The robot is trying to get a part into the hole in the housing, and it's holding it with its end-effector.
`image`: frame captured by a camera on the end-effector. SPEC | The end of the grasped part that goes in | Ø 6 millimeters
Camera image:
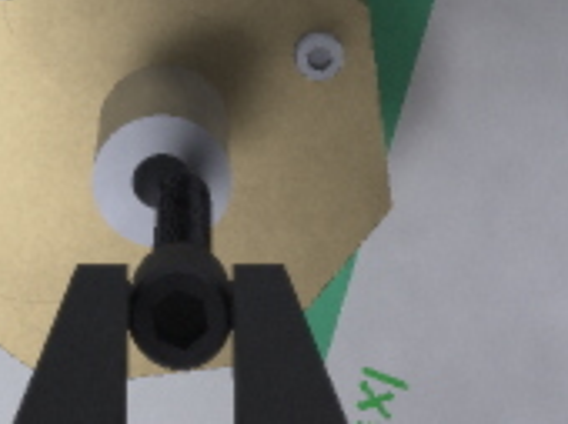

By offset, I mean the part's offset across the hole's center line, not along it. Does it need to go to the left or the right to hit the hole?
left
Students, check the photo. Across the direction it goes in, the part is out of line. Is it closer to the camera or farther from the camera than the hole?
Farther
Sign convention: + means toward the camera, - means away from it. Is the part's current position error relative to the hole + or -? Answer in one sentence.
The error is -.
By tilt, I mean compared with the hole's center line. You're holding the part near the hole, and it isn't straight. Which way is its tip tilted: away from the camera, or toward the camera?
away
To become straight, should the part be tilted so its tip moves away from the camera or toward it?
It should be tilted so its tip moves toward the camera.
